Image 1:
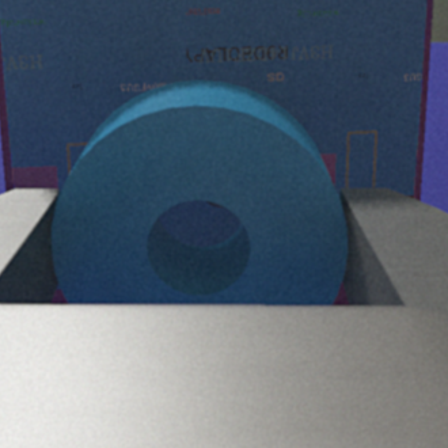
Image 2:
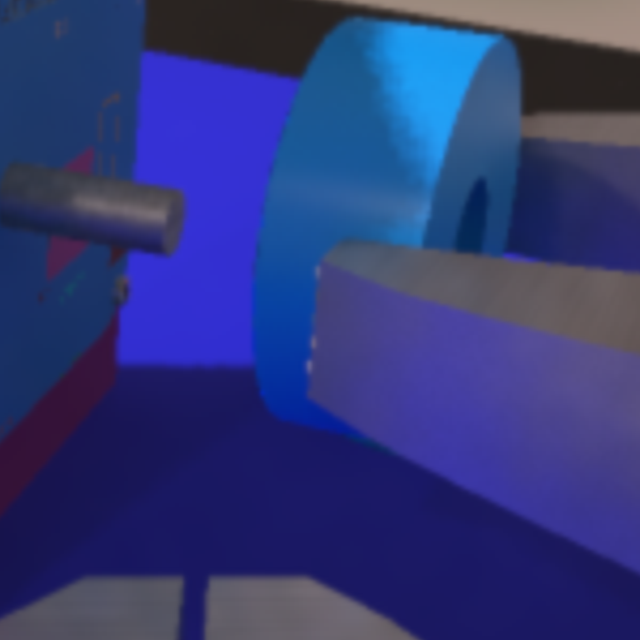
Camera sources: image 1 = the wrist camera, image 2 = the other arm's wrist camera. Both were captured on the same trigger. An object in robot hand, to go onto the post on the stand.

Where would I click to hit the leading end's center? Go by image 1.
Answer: (201, 205)

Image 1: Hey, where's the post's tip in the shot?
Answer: (221, 189)

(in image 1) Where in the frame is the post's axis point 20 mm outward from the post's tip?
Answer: (233, 231)

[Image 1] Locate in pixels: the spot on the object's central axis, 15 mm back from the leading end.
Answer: (198, 241)

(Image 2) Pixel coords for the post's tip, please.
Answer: (175, 223)

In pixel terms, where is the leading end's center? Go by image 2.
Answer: (324, 221)

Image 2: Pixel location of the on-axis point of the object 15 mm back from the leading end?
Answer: (447, 244)

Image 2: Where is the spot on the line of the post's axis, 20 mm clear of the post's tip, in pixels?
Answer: (329, 250)

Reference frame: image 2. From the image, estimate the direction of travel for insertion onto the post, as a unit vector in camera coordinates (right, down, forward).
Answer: [-0.95, -0.18, 0.25]

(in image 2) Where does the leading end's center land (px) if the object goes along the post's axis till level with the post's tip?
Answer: (163, 194)

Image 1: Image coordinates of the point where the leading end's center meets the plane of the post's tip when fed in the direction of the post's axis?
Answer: (192, 165)

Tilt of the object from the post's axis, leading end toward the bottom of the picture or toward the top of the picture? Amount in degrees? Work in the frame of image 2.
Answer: up, 1°

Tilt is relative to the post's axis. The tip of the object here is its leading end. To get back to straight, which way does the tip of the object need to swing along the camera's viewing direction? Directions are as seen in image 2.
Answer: Toward the camera

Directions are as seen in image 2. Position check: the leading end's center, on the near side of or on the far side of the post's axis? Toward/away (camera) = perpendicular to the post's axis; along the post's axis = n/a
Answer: near side

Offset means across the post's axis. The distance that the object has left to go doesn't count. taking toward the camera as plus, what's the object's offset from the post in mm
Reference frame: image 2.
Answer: +7.6 mm

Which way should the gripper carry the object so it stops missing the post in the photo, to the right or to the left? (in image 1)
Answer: It should carry it to the right.

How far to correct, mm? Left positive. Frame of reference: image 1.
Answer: -4.8 mm
